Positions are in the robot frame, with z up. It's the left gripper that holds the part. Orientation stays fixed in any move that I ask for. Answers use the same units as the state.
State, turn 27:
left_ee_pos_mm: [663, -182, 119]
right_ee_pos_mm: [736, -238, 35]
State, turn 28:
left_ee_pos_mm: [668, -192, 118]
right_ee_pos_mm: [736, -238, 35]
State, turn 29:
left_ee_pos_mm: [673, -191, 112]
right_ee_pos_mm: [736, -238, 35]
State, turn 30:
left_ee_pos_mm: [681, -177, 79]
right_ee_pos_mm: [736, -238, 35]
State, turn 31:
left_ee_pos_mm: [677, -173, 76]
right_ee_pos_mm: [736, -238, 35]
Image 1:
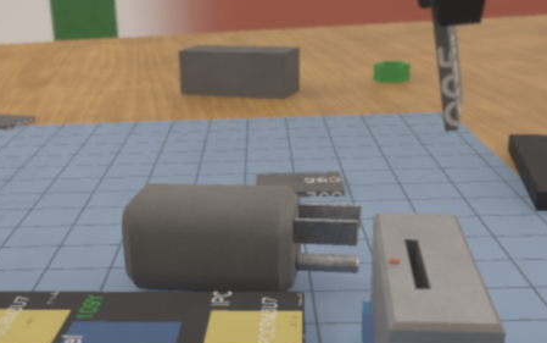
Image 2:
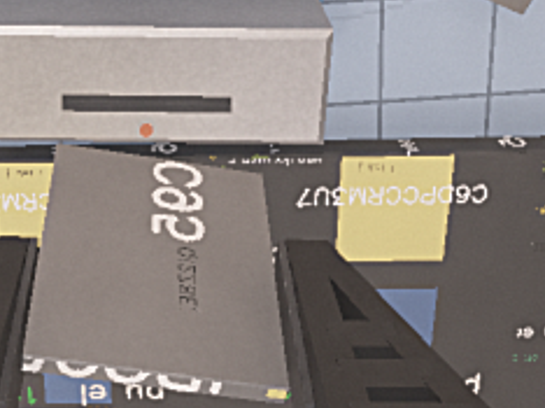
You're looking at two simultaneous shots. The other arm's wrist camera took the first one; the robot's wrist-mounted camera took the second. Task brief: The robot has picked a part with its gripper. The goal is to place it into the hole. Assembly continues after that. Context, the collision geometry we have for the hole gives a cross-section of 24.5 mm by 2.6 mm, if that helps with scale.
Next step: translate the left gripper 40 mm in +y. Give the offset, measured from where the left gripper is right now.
[0, 40, 0]
